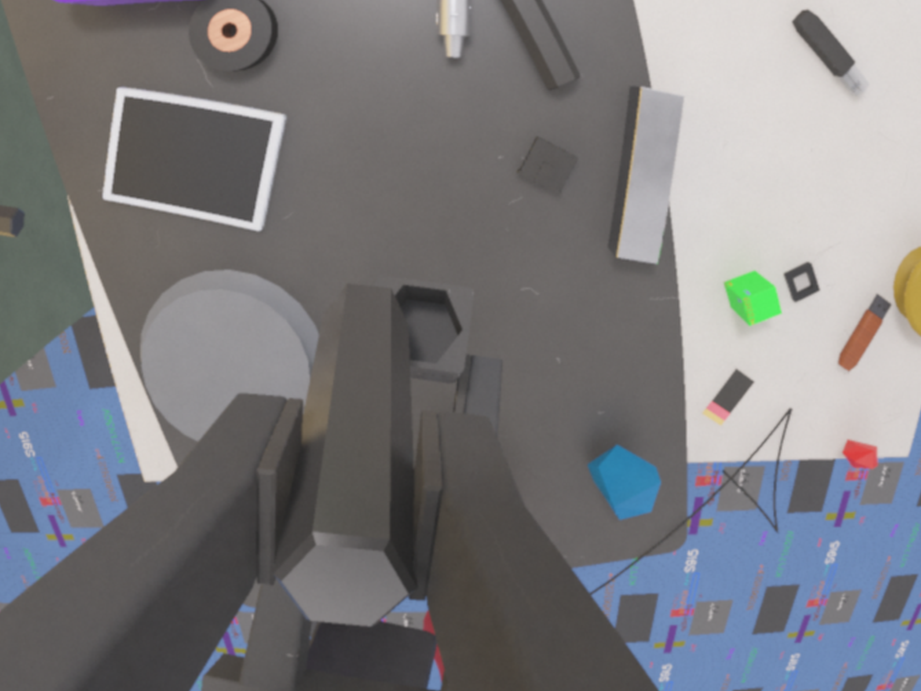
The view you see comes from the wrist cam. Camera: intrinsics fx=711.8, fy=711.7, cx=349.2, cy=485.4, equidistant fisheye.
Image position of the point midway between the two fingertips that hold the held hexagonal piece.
(358, 454)
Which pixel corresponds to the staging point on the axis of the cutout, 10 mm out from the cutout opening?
(418, 317)
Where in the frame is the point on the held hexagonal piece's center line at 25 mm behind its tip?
(361, 370)
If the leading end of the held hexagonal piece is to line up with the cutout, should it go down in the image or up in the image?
Down
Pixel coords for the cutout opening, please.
(419, 323)
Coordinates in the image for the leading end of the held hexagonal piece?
(365, 317)
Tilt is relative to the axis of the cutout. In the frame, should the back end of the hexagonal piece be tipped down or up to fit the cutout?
up
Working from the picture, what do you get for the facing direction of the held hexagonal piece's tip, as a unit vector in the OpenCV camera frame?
[0.05, -0.62, 0.78]
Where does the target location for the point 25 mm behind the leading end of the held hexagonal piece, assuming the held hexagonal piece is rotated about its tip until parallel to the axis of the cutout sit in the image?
(353, 299)
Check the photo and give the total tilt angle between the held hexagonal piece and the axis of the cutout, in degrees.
32.8
